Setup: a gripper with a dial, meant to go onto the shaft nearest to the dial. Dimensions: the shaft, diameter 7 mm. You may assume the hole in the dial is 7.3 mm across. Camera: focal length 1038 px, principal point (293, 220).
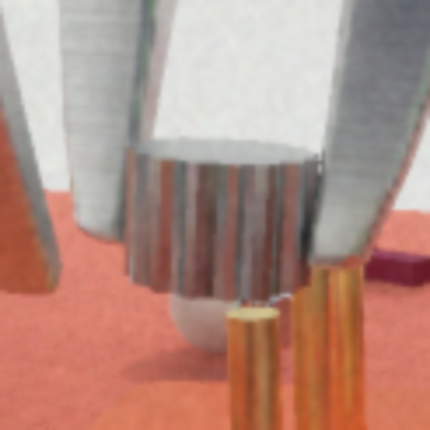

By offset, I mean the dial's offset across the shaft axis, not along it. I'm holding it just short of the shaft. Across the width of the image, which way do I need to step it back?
To the right.

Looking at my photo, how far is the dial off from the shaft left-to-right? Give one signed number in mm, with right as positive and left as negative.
-4 mm

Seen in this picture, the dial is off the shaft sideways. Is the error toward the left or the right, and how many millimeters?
Toward the left, 4 mm

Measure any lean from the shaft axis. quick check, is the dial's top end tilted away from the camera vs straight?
no

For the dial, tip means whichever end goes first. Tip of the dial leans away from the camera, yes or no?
Yes

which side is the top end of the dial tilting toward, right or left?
right

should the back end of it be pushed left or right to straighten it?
left
